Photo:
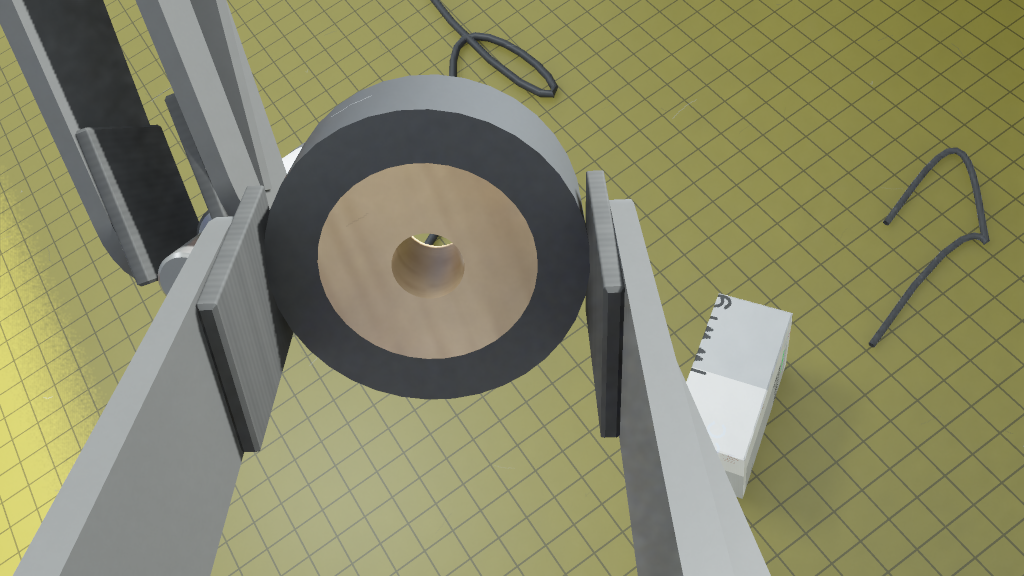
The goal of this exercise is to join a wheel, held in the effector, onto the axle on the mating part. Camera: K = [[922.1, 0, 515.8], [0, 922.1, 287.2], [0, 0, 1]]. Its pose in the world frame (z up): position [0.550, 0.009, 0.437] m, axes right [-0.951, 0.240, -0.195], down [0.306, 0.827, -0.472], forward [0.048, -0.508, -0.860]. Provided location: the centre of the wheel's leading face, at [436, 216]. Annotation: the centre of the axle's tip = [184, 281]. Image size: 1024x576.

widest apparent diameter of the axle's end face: 53 px
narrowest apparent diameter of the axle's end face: 45 px
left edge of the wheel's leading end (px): [291, 218]
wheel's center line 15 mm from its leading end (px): [428, 264]
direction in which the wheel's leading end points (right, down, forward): [-0.01, -0.48, 0.88]
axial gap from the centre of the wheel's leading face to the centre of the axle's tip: 3.6 mm
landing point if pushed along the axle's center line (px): [440, 209]
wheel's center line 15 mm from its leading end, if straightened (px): [418, 248]
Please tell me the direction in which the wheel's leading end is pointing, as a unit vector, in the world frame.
[-0.10, -0.84, -0.53]
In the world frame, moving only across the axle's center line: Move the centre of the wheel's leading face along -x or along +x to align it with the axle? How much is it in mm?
+x, 41.7 mm
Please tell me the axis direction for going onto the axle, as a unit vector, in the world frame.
[-0.13, -0.74, -0.66]
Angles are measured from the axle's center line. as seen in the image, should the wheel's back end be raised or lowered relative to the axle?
it should be raised.
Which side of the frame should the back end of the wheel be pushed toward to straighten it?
Left
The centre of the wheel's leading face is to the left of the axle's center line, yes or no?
no
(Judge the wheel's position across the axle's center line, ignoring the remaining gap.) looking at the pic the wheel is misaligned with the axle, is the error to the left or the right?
to the right
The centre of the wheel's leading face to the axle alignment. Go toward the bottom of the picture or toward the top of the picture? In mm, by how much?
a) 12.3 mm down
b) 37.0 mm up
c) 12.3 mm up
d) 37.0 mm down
a
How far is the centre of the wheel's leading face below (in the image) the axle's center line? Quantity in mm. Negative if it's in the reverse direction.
-12.3
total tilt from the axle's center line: 10°
